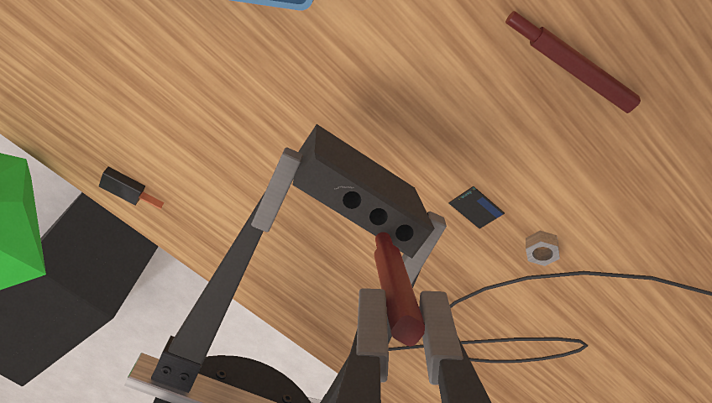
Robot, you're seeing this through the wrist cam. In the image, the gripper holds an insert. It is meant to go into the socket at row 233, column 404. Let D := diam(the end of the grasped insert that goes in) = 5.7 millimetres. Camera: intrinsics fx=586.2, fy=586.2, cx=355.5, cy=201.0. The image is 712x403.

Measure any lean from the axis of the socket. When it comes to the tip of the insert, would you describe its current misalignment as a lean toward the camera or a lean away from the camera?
Away
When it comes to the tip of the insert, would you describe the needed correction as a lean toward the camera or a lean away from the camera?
Toward
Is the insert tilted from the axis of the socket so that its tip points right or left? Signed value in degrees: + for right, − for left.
-1
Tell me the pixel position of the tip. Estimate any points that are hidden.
[382, 239]
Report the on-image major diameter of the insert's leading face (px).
16 px
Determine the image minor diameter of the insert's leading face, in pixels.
15 px
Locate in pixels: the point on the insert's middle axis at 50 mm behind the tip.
[400, 302]
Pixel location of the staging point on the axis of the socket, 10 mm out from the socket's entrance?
[408, 243]
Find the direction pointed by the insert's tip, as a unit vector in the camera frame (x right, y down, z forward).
[-0.05, -0.29, 0.96]
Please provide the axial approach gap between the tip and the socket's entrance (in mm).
0.2 mm
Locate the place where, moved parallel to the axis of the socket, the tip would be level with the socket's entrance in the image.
[382, 238]
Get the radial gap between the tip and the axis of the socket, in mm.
8.0 mm
